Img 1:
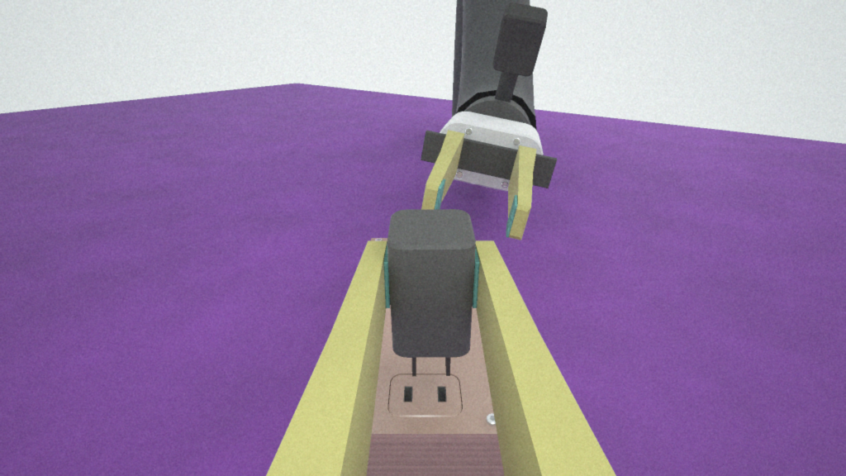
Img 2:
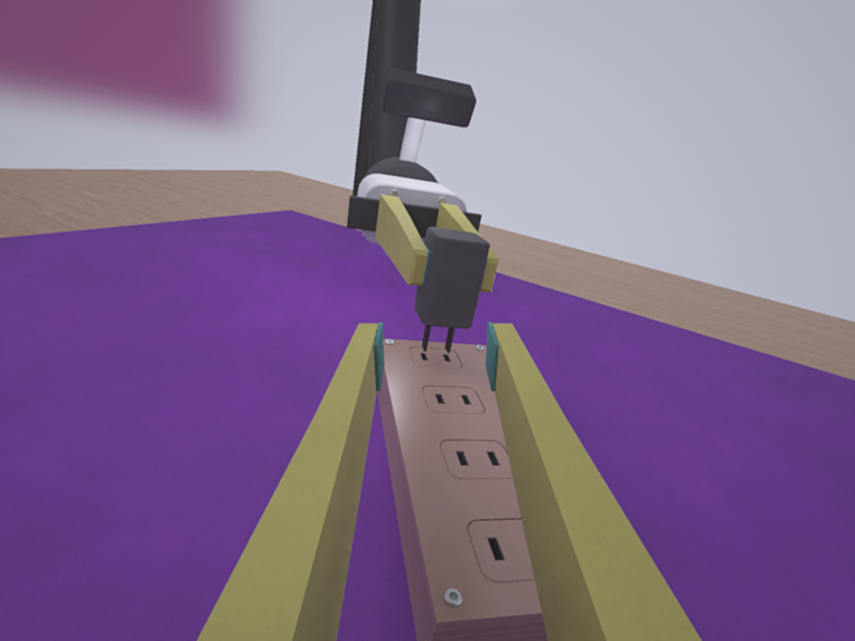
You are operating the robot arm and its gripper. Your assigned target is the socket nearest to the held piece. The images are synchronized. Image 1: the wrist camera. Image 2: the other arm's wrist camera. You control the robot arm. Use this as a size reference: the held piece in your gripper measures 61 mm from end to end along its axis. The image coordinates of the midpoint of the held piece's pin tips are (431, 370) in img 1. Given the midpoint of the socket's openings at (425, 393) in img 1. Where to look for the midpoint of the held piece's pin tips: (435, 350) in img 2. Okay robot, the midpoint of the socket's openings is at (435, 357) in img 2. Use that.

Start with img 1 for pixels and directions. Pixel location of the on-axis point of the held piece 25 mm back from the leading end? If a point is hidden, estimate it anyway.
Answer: (430, 317)
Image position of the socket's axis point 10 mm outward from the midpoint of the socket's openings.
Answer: (425, 373)
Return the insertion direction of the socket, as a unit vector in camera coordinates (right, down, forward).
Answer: [0.00, 0.91, 0.43]
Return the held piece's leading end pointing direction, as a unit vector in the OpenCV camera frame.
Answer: [0.01, 0.89, 0.46]
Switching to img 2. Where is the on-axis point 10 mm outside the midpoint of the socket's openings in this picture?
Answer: (438, 340)
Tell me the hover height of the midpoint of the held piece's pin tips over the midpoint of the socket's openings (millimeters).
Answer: 6.9
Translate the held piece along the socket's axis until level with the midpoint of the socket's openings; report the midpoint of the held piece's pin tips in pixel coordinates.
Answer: (433, 361)
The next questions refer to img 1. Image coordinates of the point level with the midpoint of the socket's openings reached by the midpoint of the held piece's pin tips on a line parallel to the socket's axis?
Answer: (430, 384)
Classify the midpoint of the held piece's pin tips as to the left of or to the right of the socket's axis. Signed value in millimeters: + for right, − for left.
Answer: 2.2
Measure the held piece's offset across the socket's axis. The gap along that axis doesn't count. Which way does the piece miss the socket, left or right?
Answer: right
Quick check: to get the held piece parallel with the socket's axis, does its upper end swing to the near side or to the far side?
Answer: Far side
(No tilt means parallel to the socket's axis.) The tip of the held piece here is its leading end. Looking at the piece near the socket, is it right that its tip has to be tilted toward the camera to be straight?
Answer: Yes
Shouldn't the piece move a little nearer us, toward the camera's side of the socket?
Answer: Yes
